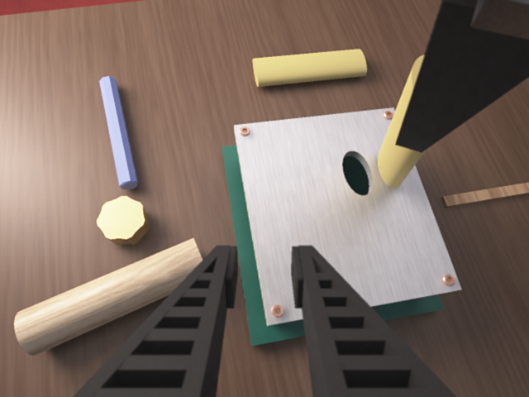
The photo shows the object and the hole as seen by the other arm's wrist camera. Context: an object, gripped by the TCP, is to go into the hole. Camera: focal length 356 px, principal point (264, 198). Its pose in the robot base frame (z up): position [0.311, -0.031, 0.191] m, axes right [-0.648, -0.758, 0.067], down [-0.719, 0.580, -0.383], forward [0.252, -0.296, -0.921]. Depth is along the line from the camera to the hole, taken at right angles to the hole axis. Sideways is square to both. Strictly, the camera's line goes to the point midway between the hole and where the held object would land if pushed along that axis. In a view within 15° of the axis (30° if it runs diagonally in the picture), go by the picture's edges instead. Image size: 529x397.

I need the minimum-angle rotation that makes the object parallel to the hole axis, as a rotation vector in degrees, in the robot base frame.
[16, -2, 0]
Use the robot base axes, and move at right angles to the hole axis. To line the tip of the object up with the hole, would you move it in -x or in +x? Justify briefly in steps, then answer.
Move right ≈ -12.7 mm, along [-0.98, -0.19, 0.00]
Move away from the camera ≈ -13.3 mm, along [0.19, -0.98, 0.00]
x: -12.7 × -0.98 + -13.3 × 0.19 = 9.9 mm
Answer: +x
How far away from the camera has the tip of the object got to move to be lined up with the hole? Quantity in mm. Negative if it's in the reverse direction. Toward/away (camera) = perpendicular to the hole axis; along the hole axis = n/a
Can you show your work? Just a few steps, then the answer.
Tip at (390, 167), hole at (357, 172)
Gap along the axis ≈ 2.7 mm
Pushed straight in, it lands at (388, 169)
Its miss has a component of 20.0 px away from the camera
Scale that way ≈ 1.51 px/mm
Offset = 20.0 / 1.51 = 13.2 mm
Answer: -13.2
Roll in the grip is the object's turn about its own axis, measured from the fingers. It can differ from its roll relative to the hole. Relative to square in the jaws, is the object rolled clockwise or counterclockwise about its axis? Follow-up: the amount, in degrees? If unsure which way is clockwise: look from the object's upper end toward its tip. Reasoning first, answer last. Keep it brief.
Across its tip, its midline runs from (378, 169) to (401, 165)
Square in the fingers, that would run from (379, 164) to (401, 170)
So it's rolled about 31° counterclockwise
Answer: counterclockwise, 31 degrees
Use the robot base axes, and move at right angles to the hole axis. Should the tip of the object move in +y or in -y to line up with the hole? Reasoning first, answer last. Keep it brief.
Move right ≈ -12.7 mm, along [-0.98, -0.19, 0.00]
Move away from the camera ≈ -13.3 mm, along [0.19, -0.98, 0.00]
y: -12.7 × -0.19 + -13.3 × -0.98 = 15.4 mm
Answer: +y
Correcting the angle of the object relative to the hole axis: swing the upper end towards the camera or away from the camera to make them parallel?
away
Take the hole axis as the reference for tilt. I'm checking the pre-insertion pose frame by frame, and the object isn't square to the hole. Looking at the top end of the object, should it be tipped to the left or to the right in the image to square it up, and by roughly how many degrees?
To the right, about 5°
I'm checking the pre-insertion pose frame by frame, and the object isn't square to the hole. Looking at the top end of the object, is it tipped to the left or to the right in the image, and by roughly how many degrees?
To the left, about 5°
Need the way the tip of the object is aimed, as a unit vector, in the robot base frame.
[-0.04, -0.28, -0.96]
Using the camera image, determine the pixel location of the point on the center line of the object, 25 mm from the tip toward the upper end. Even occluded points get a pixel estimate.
(398, 151)
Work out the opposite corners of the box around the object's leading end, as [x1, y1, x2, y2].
[377, 147, 403, 188]
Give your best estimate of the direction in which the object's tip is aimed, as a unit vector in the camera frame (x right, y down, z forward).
[0.17, 0.23, 0.96]
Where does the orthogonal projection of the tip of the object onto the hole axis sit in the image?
(358, 170)
